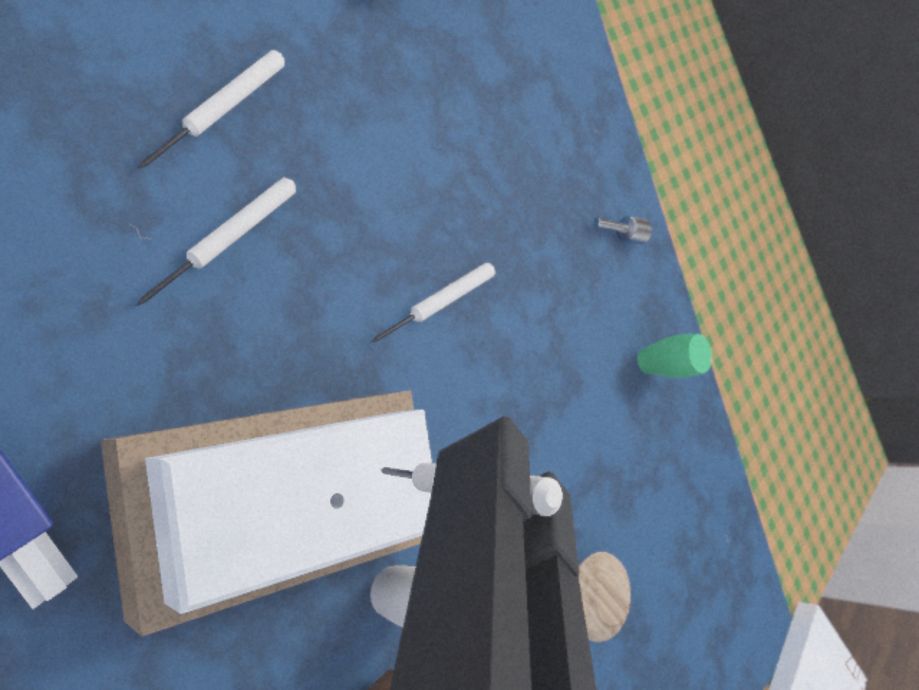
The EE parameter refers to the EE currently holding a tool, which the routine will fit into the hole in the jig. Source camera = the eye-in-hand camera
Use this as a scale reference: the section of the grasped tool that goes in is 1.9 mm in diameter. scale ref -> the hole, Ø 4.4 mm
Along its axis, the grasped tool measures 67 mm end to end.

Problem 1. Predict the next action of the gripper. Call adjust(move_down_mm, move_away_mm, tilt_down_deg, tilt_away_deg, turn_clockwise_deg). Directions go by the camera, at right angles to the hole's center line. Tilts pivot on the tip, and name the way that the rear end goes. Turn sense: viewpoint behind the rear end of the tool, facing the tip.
adjust(8.9, 3.7, -3, 5, 0)
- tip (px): (380, 469)
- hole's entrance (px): (337, 500)
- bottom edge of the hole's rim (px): (336, 508)
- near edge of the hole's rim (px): (330, 500)
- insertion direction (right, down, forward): [-0.61, 0.13, 0.79]
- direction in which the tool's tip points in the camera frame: [-0.53, 0.08, 0.85]
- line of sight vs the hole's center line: 28 deg
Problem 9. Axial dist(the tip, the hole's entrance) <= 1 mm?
no
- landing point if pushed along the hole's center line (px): (328, 468)
